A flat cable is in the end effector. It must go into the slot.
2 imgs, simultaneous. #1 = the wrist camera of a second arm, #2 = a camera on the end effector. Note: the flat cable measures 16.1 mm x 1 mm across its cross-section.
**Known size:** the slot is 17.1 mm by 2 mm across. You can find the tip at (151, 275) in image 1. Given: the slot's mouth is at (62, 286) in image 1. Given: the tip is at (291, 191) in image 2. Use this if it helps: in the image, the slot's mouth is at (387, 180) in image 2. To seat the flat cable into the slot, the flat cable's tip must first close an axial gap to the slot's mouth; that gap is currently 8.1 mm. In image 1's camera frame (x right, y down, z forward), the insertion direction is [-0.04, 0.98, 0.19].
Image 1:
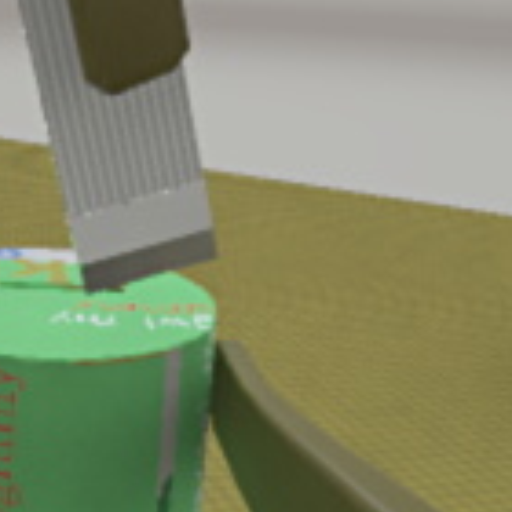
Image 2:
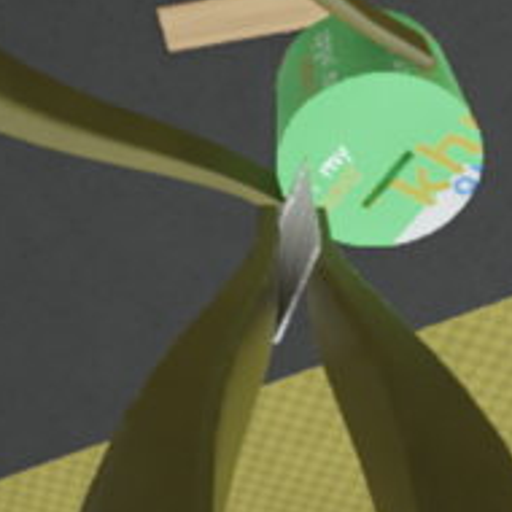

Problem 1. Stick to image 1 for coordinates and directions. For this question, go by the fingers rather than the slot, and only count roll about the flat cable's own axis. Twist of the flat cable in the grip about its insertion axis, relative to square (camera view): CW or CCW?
CW
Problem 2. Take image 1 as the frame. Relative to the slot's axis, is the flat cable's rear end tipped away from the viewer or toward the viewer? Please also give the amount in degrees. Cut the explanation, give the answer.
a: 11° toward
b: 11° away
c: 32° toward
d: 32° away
a
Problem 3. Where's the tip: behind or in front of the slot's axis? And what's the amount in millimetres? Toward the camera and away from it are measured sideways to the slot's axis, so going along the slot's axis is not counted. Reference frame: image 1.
In front, 18 mm
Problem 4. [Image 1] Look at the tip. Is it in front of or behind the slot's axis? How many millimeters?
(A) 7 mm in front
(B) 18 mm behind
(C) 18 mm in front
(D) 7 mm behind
C
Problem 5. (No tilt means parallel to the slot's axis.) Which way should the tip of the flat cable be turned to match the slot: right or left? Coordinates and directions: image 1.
Left
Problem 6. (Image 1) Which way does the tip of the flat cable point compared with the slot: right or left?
Right
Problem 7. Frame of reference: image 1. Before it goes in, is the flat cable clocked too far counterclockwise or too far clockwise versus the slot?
counterclockwise
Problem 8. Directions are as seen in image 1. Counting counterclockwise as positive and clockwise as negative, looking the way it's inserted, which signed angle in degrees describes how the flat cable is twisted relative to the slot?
10°
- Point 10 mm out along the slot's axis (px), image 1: (66, 215)
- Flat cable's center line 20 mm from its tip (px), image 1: (118, 115)
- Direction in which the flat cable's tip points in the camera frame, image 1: [0.22, 0.91, 0.35]
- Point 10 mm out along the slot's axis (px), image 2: (393, 206)
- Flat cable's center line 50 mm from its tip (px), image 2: (297, 290)
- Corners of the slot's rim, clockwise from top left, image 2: (406, 150), (414, 154), (368, 209), (360, 205)
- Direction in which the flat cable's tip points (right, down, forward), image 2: [0.03, -0.15, 0.99]
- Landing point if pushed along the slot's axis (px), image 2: (290, 170)
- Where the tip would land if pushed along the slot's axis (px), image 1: (147, 340)
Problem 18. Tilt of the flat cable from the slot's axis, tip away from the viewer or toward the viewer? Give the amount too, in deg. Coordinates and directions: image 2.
Away, 17°
